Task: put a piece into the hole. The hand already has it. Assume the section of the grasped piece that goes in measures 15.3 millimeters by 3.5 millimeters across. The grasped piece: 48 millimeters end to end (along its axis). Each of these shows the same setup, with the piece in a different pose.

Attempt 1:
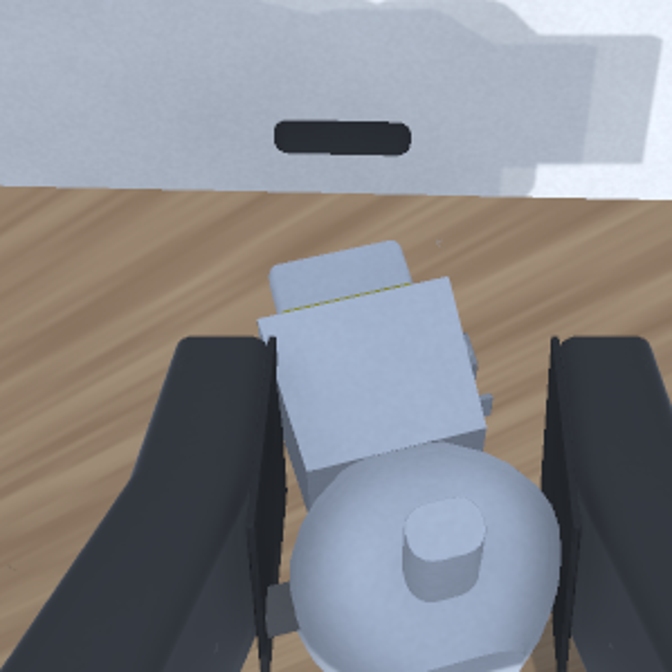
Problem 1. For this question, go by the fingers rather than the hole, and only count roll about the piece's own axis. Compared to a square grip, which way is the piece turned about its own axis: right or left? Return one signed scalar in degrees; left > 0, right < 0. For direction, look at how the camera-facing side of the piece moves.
-2
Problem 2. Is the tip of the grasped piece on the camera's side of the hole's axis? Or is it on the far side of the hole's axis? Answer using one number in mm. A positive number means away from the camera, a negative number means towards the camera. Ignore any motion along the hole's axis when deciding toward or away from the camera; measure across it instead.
-2.6
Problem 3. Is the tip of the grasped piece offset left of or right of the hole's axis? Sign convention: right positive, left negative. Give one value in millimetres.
-0.2
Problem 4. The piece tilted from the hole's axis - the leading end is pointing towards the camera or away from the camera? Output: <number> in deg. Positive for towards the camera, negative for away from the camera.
11
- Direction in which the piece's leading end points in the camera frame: [-0.27, -0.77, 0.58]

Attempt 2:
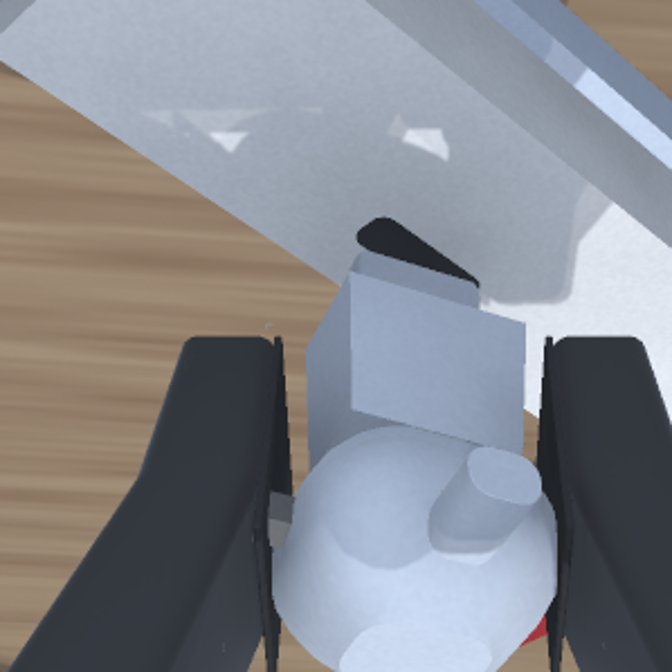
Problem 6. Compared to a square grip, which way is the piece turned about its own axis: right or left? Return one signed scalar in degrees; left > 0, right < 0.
-23
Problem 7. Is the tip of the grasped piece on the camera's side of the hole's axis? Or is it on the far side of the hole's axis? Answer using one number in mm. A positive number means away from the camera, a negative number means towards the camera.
-0.5
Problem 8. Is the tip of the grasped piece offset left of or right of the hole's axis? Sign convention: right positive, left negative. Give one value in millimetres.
-0.5
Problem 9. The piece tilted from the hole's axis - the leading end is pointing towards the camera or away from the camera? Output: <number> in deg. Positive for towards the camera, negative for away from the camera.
-1
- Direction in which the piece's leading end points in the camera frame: [0.00, -0.65, 0.76]

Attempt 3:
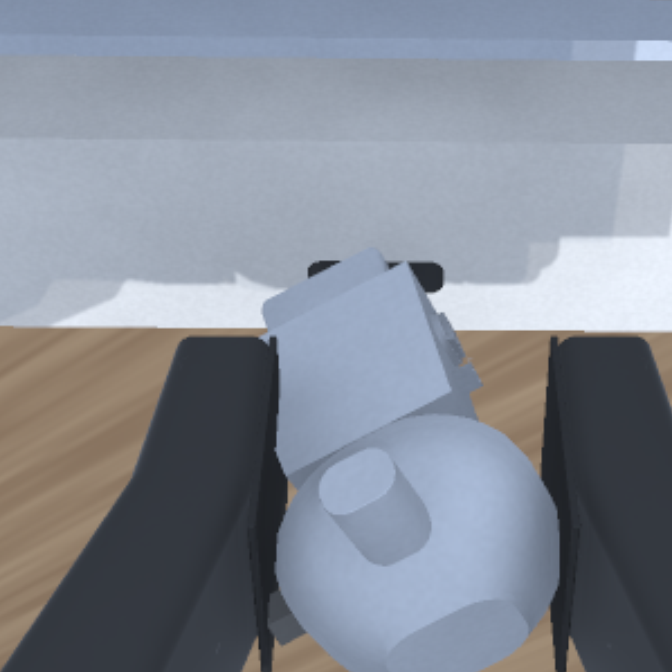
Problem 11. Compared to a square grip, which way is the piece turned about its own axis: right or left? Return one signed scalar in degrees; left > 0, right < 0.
21
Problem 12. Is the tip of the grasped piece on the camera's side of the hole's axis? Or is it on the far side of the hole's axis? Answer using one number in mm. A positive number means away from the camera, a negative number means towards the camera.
-11.9
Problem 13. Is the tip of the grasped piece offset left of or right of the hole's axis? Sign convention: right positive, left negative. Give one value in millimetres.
-6.4
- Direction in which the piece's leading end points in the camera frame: [-0.30, -0.61, 0.73]
